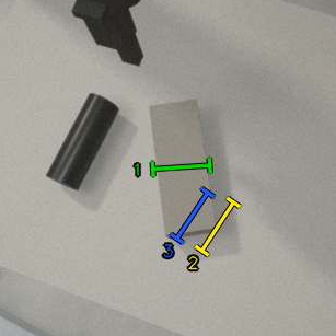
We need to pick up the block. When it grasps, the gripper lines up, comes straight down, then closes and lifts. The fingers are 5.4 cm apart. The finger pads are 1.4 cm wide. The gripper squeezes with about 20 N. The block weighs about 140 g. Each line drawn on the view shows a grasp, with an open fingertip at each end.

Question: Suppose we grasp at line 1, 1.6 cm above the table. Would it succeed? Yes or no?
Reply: Yes
